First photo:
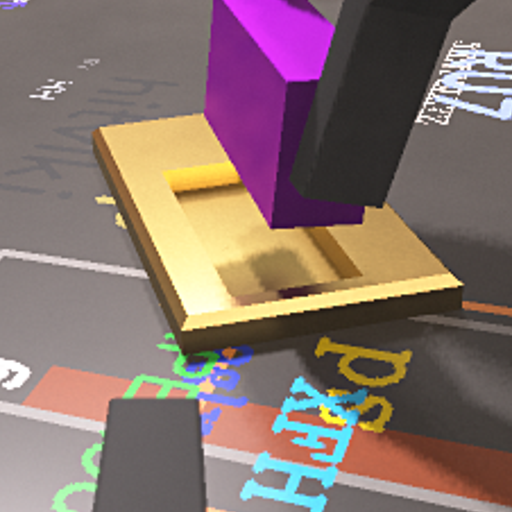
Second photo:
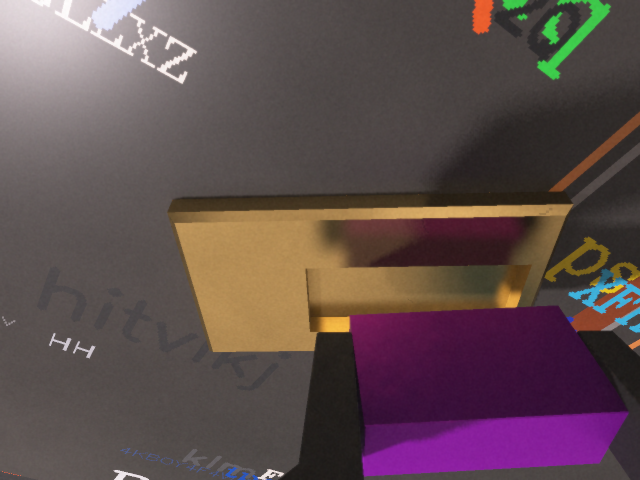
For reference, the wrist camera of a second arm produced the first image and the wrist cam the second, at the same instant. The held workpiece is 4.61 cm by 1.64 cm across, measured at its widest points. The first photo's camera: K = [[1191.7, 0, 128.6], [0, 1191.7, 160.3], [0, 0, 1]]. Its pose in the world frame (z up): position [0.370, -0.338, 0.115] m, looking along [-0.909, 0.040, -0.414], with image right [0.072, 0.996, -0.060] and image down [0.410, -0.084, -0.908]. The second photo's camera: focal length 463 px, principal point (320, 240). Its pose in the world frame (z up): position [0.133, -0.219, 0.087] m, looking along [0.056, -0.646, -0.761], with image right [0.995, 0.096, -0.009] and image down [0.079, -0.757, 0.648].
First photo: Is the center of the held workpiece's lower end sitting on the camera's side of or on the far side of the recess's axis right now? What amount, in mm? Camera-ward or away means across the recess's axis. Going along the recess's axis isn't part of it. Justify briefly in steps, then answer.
The first photo: leading end at (276, 166), recess at (252, 218)
The second photo: leading end at (448, 335), recess at (412, 300)
Let g be the gap along the axis, d the offset away from the first photo's camera, and s the offset to the right in the first photo
s ≈ 4.6 mm
In the first photo it looks 9.7 mm out along the axis: 0.89 g + 0.46 d - 0.01 s = 9.7
In the second photo it looks 6.5 mm across the axis (right is positive): -0.87 d + 0.5 s = 6.5
Solving: g = 13.4 mm, d = -4.8 mm
So: Camera's side, 4.8 mm
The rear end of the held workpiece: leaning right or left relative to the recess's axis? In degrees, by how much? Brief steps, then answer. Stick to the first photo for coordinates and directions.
Leading end at (276, 166)
20 mm back along its center line: (287, 66)
If it were straight, that would be at (275, 65)
The difference has a component of 12.1 px right
At about 5.63 px/mm, that's 12.1 / 5.63 = 2.1 mm
Its rear end leans asin(2.1 / 20) = 6° that way, so its leading end points left
So: Right, 6 deg
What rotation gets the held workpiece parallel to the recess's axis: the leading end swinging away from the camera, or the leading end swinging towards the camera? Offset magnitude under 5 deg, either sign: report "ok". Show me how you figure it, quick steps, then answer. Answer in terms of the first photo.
If it were straight, the held workpiece would be seen about 65° from end-on
It's seen about 64° from end-on
Its rear end leans 65 - 64 = 1° towards the camera, so its leading end points away from the camera
So: ok
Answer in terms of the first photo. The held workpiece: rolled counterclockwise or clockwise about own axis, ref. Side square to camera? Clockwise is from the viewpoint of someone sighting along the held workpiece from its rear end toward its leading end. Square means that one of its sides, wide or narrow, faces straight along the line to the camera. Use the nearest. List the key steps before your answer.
Across its leading end, its midline runs from (234, 168) to (318, 164)
Square to the camera, that would run from (232, 161) to (320, 171)
So it's rolled about 20° counterclockwise
So: Counterclockwise
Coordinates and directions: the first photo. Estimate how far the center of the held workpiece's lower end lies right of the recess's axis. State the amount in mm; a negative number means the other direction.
+4.6
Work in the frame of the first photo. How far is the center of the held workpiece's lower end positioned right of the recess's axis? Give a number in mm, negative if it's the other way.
+4.6
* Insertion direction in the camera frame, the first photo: [0.06, 0.91, 0.41]
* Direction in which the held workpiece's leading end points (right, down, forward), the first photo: [-0.05, 0.89, 0.45]
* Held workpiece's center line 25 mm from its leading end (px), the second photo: (485, 435)
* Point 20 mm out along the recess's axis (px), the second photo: (425, 367)
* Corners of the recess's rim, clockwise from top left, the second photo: (305, 268), (532, 264), (508, 329), (309, 332)
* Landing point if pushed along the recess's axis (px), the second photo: (438, 292)
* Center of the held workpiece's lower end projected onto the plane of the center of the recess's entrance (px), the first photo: (277, 230)
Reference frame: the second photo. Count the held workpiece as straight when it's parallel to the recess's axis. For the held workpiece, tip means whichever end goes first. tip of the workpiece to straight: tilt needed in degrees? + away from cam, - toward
-5°
